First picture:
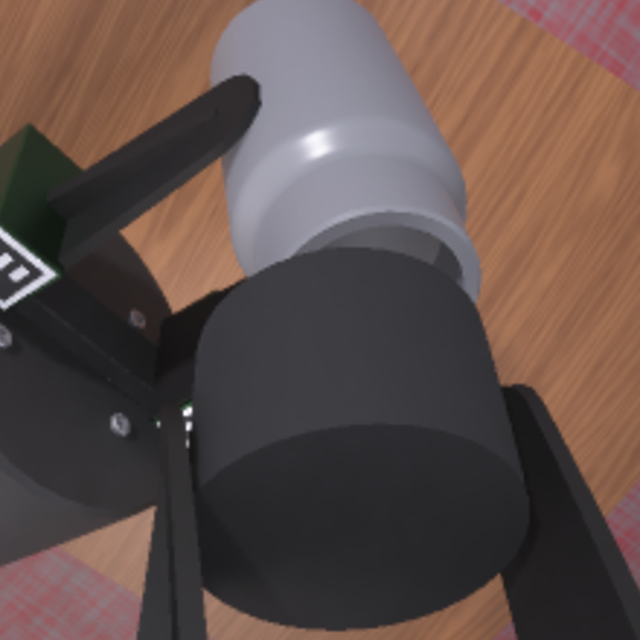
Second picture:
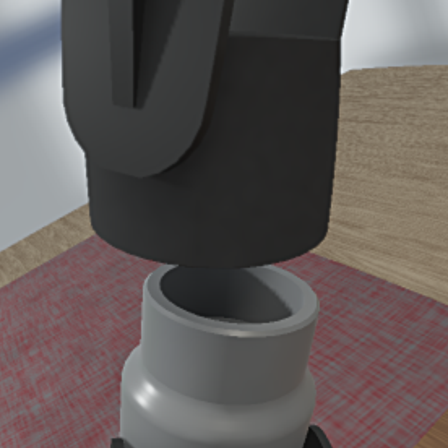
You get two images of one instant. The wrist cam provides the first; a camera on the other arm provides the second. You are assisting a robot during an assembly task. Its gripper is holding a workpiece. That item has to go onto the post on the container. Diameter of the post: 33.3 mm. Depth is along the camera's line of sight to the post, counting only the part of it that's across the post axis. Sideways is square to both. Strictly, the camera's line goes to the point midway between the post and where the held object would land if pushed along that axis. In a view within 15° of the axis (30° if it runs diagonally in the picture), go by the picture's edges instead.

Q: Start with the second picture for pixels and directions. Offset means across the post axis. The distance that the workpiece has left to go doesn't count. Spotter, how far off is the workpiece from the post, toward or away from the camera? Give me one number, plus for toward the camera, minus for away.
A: +6 mm

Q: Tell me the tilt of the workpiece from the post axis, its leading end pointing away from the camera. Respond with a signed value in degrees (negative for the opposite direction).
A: 5

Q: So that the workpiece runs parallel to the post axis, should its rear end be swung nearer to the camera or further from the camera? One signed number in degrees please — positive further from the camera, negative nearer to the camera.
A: 5

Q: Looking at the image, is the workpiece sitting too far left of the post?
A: Yes

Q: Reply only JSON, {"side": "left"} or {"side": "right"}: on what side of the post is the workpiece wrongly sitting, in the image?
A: {"side": "left"}

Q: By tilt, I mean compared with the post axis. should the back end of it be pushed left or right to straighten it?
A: right

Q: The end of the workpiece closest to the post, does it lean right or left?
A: It leans right.
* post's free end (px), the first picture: (375, 301)
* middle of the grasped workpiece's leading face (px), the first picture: (342, 364)
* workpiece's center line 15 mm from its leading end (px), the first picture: (349, 449)
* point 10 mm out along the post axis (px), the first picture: (389, 346)
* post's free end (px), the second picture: (232, 287)
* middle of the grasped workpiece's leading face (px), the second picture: (209, 214)
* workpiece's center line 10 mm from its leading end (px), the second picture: (210, 155)
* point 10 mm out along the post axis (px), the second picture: (238, 236)
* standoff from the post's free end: 15 mm
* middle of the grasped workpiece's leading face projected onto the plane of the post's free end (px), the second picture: (202, 299)
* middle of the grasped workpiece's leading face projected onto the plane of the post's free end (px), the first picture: (324, 291)
